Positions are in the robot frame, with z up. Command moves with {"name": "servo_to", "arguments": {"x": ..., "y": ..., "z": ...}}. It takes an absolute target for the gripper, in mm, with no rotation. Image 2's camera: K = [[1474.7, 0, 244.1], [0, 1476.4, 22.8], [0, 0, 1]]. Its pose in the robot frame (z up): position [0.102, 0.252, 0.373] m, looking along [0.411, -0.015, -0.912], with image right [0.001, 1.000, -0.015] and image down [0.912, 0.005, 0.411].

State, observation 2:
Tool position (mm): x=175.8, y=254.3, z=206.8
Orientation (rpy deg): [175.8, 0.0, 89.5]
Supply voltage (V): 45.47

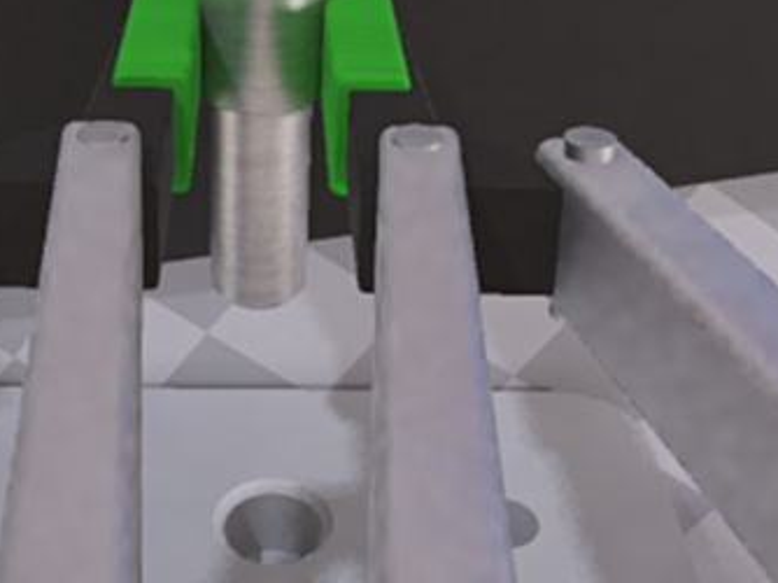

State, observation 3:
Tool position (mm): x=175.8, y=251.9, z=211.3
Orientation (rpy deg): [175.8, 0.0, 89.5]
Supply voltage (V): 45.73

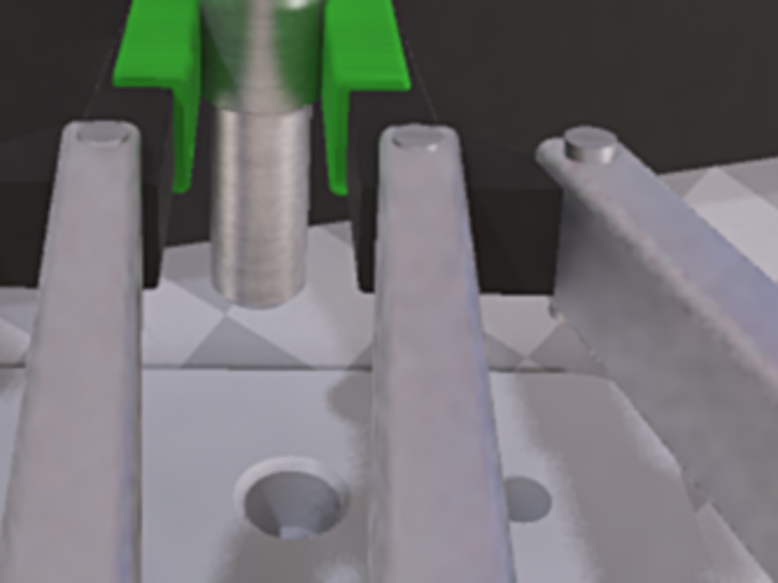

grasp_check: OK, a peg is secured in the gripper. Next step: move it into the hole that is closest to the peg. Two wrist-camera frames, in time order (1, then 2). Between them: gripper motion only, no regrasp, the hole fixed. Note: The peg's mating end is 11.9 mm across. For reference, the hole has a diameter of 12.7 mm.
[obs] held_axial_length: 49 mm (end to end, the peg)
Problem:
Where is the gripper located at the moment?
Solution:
x=175.8, y=251.9, z=211.3

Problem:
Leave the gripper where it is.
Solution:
{"name": "servo_to", "arguments": {"x": 175.8, "y": 251.9, "z": 211.3}}

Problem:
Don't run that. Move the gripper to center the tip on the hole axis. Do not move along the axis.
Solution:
{"name": "servo_to", "arguments": {"x": 175.8, "y": 256.4, "z": 215.1}}
